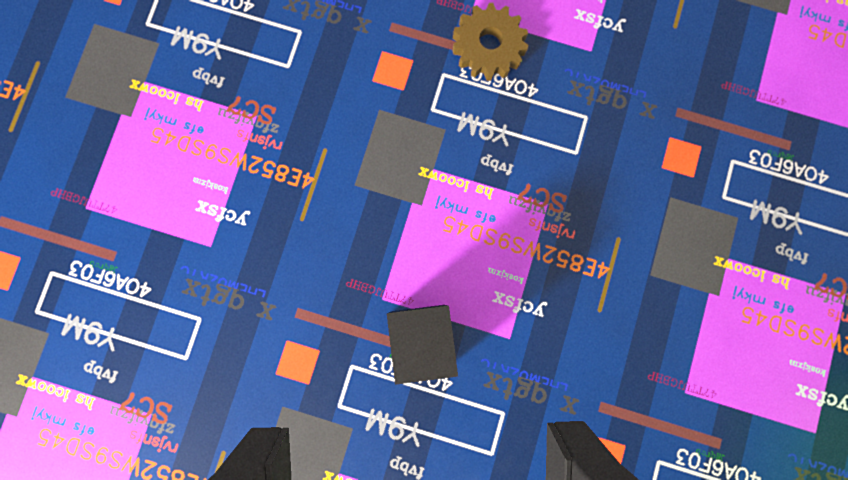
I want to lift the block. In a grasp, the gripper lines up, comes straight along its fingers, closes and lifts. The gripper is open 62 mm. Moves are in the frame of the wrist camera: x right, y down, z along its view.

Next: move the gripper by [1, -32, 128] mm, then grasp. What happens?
It slips out as the fingers close.

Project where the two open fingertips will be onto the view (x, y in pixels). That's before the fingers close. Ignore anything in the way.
[358, 283] and [486, 281]

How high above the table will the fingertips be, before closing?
23 mm

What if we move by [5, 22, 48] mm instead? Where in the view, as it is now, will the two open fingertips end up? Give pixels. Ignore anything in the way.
[342, 465] and [528, 461]

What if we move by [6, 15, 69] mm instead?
[352, 424] and [519, 420]
